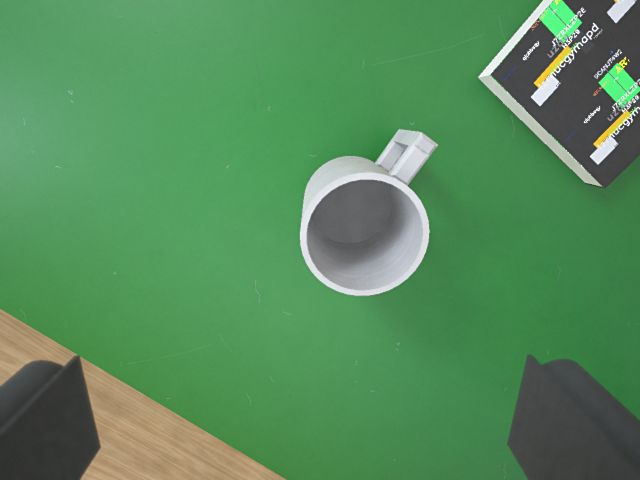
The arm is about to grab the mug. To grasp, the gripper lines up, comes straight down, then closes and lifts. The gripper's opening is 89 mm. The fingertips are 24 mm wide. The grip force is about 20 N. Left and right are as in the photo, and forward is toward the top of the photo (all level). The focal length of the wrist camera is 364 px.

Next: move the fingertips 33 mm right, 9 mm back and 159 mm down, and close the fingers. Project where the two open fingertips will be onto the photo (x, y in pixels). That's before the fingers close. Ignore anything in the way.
[292, 227] and [432, 227]

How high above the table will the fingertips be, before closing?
60 mm

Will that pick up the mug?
Yes.

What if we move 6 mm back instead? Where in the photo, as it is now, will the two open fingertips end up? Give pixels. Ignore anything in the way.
[97, 425] and [511, 423]

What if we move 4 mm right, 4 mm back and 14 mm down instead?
[144, 373] and [500, 372]

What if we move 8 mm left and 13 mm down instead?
[89, 362] and [455, 361]
